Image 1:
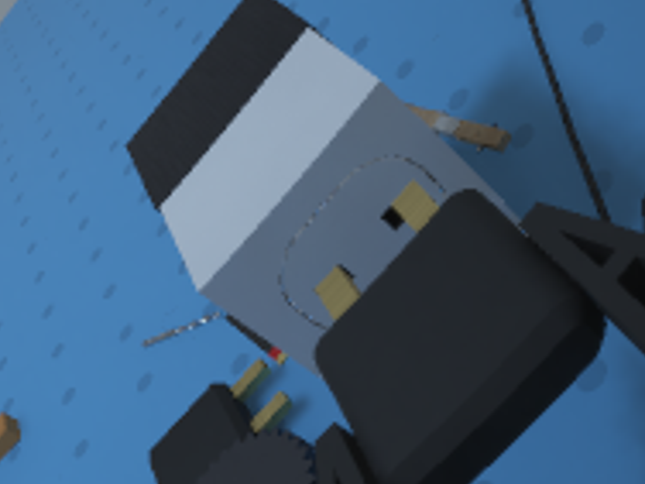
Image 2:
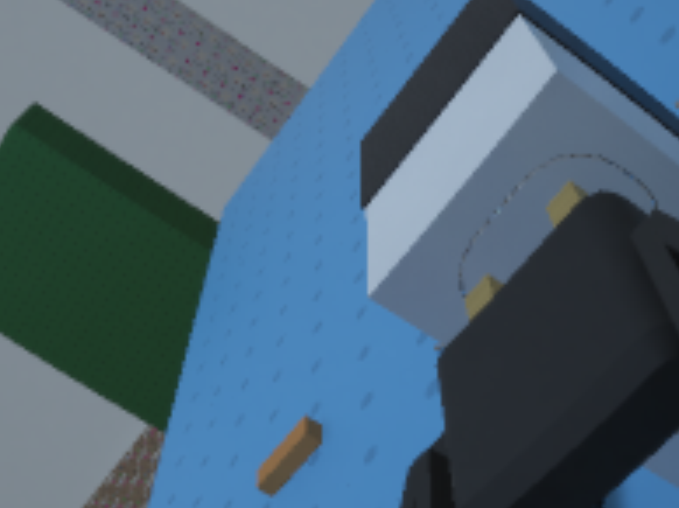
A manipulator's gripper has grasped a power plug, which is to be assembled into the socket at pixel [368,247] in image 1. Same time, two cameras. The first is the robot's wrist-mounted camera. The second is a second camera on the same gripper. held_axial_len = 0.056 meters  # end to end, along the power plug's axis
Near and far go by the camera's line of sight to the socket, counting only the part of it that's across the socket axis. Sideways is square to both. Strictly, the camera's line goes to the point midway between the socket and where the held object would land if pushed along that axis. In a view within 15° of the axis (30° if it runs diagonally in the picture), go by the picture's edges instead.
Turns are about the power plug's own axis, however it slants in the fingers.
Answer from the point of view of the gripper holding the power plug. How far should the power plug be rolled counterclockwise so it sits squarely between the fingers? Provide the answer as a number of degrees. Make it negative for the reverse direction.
0
